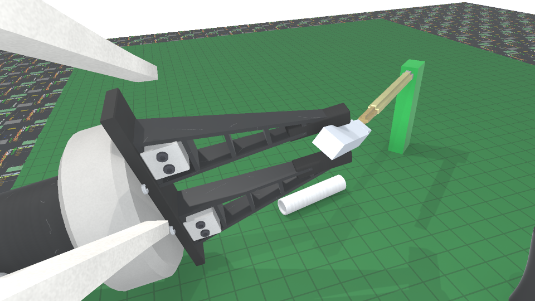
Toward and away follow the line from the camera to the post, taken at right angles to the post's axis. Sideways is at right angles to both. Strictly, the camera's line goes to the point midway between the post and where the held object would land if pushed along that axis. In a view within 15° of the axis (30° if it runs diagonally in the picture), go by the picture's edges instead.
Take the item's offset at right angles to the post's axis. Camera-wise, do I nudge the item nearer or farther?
farther
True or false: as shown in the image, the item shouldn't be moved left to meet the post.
False
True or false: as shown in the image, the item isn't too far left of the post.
True
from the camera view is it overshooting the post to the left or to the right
to the right
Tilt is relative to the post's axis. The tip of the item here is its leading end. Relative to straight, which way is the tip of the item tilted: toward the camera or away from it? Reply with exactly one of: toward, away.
away
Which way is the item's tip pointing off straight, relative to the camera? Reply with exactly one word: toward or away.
away
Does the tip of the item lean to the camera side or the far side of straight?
It leans to the far side, by 18.2°.
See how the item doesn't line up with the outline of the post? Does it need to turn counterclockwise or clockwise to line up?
counterclockwise
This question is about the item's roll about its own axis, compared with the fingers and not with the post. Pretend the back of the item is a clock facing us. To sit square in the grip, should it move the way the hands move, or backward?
It should move backward, 29.8°.
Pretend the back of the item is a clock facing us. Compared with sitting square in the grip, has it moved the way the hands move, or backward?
It has moved the way the hands move, 29.8°.
